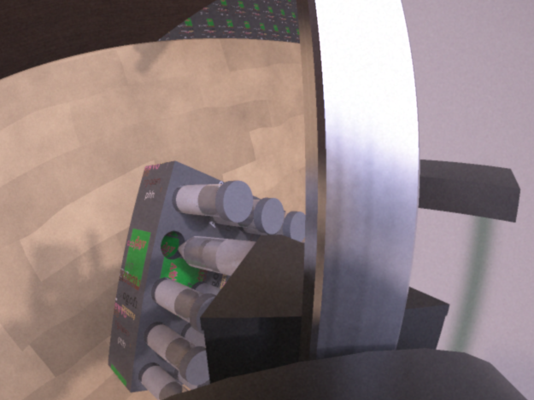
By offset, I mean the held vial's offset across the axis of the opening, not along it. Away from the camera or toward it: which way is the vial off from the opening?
away
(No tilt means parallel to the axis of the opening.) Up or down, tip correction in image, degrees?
Up 3°
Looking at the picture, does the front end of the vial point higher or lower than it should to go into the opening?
lower
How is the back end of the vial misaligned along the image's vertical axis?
Tilted up
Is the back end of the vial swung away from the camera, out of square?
No
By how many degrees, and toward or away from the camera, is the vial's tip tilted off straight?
2 degrees, away from the camera.
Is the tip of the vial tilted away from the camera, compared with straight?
Yes
